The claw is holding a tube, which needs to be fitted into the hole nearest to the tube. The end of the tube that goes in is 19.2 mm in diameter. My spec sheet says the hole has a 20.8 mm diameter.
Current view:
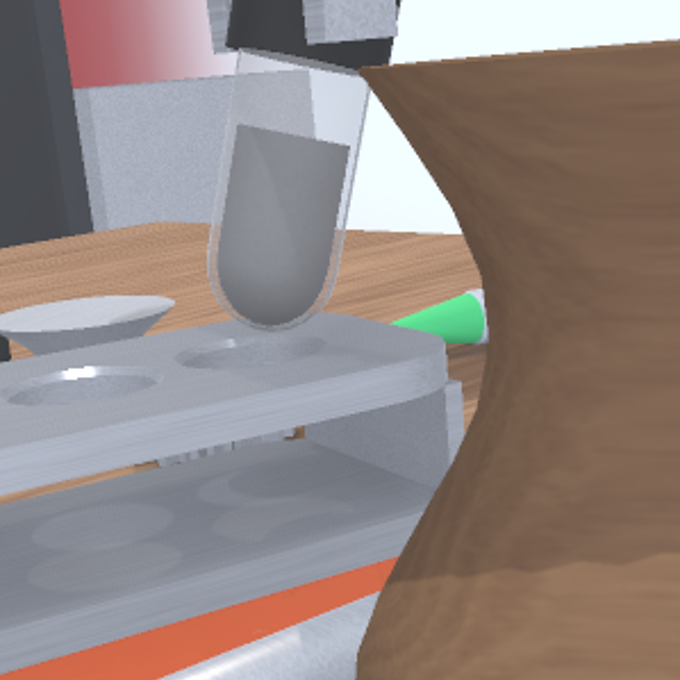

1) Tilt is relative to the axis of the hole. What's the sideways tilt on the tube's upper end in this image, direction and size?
Right, 16°
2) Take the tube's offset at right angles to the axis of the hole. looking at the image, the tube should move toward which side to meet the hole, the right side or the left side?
the left side
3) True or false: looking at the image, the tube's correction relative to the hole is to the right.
False
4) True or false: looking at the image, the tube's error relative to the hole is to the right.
True
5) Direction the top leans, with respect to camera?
Away from the camera.
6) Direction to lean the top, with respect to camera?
Toward the camera.
